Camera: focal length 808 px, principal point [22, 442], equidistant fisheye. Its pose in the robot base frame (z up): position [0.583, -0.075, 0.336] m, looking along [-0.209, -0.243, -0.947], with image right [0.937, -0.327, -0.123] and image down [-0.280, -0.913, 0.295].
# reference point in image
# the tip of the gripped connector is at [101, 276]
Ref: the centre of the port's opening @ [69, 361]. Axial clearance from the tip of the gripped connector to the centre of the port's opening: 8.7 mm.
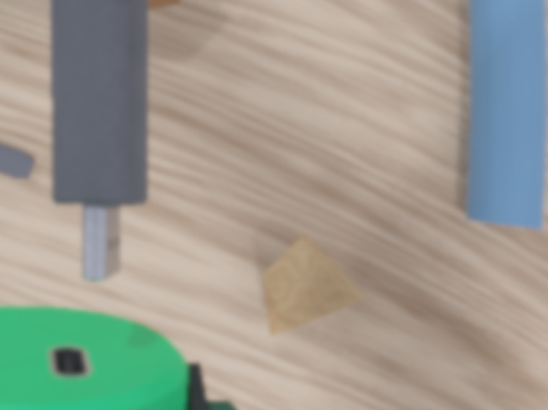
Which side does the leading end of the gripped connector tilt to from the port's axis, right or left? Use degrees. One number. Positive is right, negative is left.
1
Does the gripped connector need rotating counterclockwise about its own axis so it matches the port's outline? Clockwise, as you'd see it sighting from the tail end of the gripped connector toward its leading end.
Yes
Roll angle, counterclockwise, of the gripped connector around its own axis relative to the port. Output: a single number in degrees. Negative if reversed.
-19
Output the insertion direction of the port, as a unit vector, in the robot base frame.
[-0.34, -0.93, -0.13]
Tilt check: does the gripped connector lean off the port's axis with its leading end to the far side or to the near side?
Near side
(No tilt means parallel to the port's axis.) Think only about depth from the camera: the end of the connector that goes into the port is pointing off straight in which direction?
Toward the camera
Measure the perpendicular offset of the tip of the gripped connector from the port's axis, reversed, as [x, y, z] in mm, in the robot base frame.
[-2.8, 1.0, 0.4]
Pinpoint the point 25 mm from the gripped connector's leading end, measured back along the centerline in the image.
[101, 20]
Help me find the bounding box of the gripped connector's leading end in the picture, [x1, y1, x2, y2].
[81, 272, 119, 281]
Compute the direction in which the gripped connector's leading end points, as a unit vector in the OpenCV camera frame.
[0.01, 0.95, 0.31]
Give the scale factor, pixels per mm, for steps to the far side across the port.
3.3
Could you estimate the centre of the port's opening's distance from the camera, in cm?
8.1 cm
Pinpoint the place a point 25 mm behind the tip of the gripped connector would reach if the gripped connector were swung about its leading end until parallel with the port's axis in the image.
[104, 15]
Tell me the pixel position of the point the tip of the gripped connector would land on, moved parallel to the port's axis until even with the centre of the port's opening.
[99, 361]
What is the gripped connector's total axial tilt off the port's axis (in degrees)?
7°
